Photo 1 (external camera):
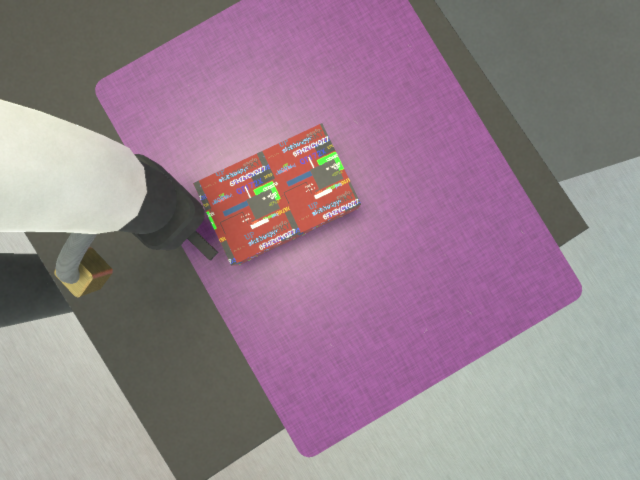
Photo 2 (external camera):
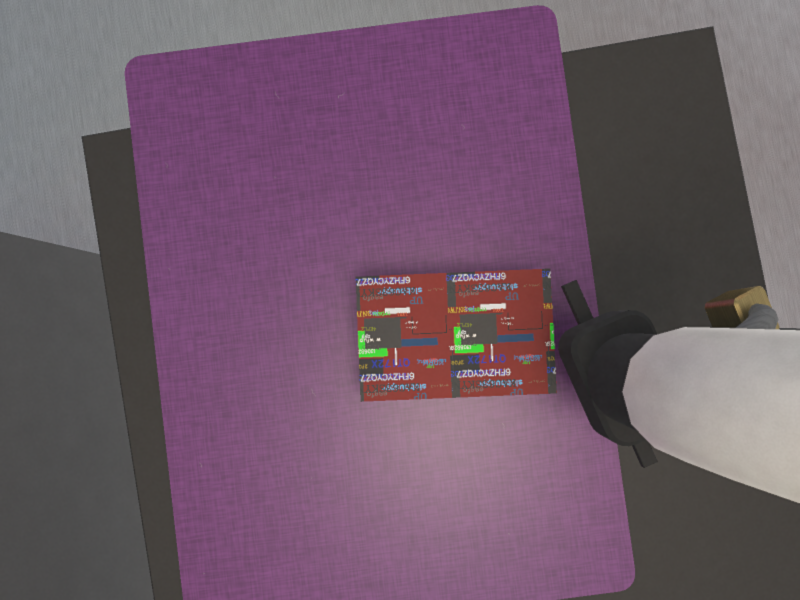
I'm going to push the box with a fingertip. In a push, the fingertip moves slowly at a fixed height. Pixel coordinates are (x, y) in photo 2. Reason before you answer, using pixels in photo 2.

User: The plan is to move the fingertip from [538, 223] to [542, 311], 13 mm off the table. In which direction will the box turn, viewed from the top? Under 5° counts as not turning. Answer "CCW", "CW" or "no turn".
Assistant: Center of mass: [453, 334]
Looking along the push, its line passes 69 mm left of the center of mass.
Pushing on the left turns it clockwise.
Answer: CW
